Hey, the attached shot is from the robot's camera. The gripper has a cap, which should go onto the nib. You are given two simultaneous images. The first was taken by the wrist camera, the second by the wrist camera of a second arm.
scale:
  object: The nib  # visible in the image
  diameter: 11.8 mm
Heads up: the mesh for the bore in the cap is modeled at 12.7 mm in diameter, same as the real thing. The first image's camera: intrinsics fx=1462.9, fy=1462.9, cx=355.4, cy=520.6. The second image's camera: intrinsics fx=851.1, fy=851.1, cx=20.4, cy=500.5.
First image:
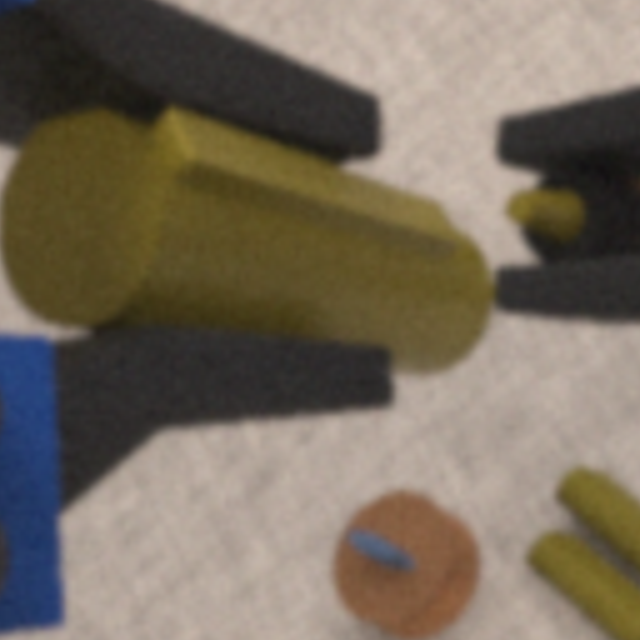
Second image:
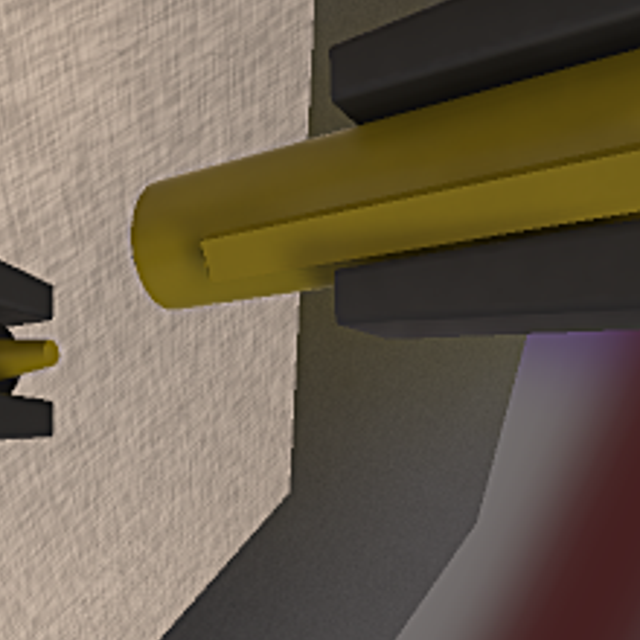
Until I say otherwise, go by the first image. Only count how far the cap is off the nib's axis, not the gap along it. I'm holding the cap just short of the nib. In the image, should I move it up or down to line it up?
up
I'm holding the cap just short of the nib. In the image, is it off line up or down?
down
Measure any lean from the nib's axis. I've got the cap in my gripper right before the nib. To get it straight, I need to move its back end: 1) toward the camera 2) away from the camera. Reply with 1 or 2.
2
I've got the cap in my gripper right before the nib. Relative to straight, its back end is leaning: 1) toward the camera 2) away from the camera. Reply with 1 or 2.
1
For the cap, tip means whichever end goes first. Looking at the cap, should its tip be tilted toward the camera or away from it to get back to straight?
toward
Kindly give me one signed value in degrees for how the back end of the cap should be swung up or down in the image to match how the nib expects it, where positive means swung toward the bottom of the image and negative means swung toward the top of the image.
+3°
